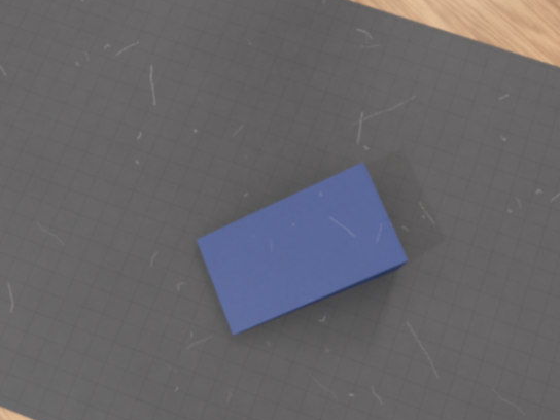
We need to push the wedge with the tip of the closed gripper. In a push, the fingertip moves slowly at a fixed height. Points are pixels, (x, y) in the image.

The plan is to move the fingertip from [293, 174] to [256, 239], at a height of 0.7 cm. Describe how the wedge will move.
It slides, and turns counterclockwise by about 25° (seen from above).
